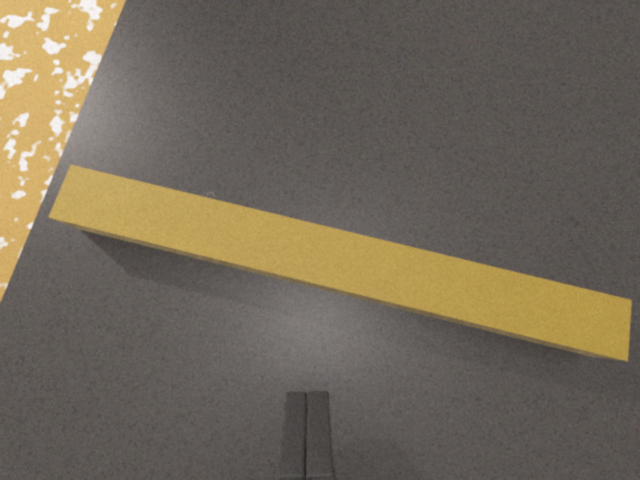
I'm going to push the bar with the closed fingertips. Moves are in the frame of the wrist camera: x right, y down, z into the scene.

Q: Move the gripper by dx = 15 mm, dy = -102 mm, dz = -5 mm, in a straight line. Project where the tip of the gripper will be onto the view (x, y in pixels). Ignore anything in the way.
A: (355, 84)

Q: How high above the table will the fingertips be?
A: 38 mm

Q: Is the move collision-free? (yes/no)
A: yes
